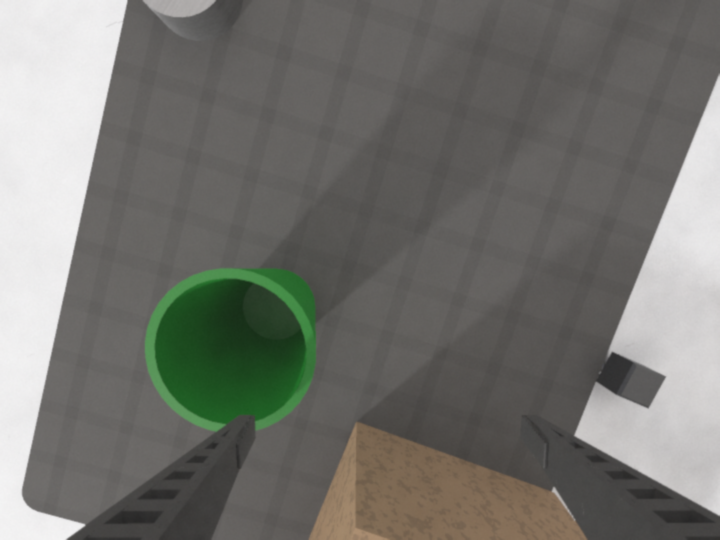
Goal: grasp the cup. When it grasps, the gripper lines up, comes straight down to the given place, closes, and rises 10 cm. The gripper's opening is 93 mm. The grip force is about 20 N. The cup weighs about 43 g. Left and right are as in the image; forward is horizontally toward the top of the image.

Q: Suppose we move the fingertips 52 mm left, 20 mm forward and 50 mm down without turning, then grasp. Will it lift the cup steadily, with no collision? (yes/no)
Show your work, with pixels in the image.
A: Open fingertips: (174, 331) and (369, 331)
Their height above the table: 36 mm
Way in: clear.
The fingers overlap it by 42 mm from their tips.
Width at the pads: 59 mm
Once gripped, the pads press on it head-on.
Weight: about 43 g
Center of mass: (259, 323), 5 mm horizontally from the middle of where it's gripped
The pads can hold that.
Answer: yes

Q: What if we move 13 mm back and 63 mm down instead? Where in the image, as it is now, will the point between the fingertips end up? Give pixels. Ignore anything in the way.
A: (378, 385)

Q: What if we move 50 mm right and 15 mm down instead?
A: (512, 405)

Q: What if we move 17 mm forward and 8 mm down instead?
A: (386, 370)

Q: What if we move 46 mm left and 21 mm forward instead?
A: (255, 370)
